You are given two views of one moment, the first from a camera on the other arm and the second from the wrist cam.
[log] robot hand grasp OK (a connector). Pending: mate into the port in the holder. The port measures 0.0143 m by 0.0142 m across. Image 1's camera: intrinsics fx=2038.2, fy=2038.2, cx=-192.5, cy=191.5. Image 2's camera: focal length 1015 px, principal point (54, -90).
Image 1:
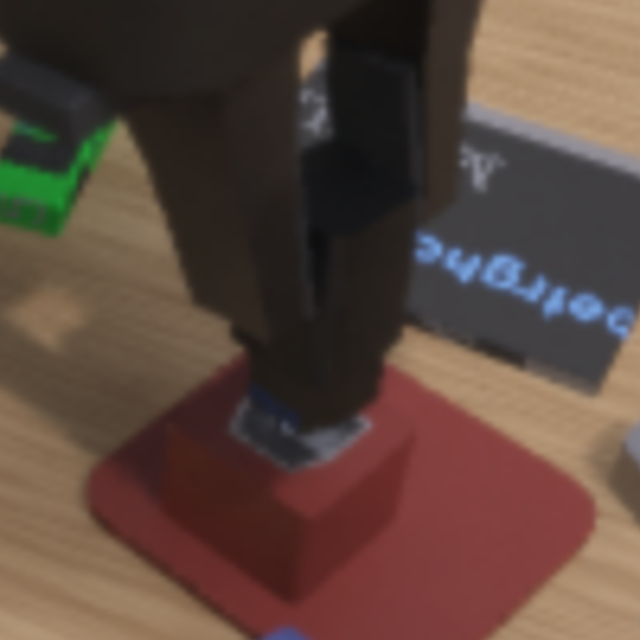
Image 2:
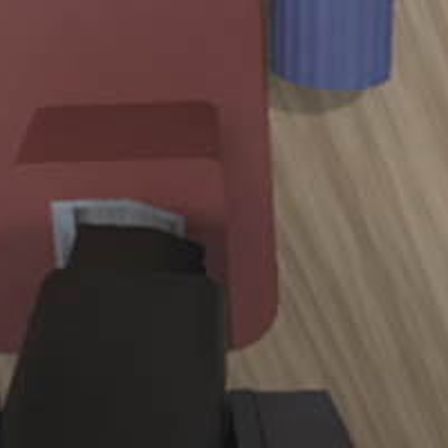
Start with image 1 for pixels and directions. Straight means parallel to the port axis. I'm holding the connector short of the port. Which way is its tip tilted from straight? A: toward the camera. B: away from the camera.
A
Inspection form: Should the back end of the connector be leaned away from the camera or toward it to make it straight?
The back end should be leaned 4° toward the camera.
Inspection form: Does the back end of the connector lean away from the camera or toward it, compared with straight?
The back end leans 4° away from the camera.
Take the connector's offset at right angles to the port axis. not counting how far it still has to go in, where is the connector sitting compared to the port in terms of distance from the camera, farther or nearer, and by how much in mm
nearer, 4.5 mm
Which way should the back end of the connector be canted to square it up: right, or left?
It should be canted right.
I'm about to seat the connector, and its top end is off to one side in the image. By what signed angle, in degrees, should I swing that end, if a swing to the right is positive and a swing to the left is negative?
2°
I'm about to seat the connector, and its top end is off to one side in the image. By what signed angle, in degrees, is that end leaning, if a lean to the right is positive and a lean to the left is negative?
-2°
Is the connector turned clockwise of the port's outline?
Yes.
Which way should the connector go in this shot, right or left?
It should go left.
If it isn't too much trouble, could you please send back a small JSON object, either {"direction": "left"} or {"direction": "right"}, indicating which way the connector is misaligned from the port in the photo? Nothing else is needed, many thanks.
{"direction": "right"}
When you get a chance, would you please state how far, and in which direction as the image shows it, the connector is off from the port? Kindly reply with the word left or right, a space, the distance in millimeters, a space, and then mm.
right 1.0 mm
